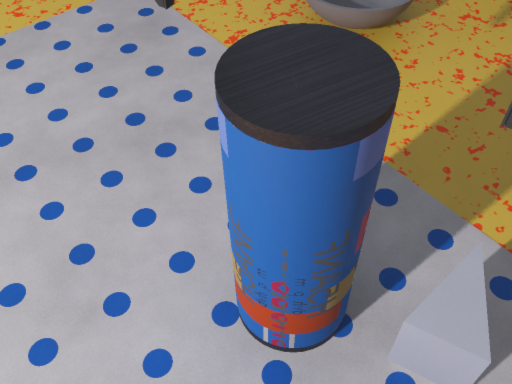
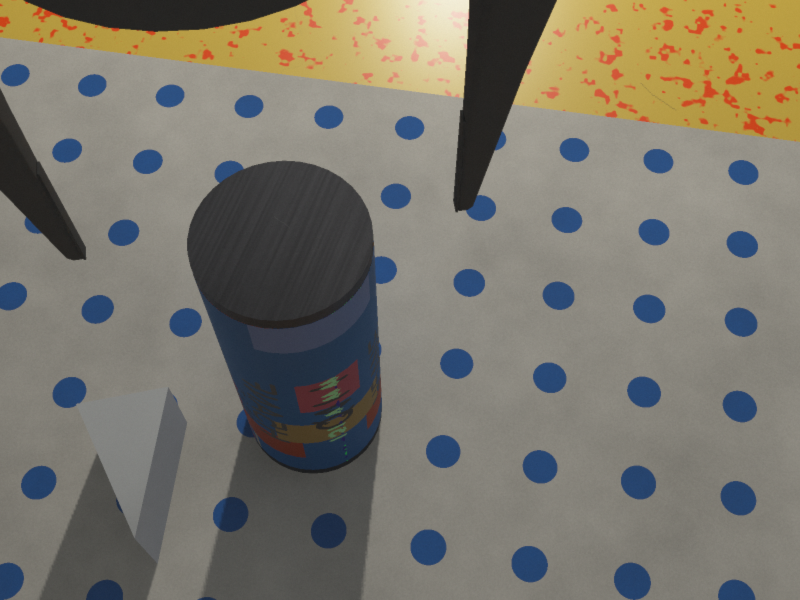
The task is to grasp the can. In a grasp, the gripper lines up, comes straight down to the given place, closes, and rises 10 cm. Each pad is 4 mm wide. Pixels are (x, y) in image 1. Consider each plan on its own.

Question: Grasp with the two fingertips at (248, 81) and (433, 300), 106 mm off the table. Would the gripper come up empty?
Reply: No.

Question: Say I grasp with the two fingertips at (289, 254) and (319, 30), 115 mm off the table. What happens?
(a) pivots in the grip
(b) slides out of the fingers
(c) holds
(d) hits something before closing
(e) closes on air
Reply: c

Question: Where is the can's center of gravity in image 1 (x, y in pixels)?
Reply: (296, 216)
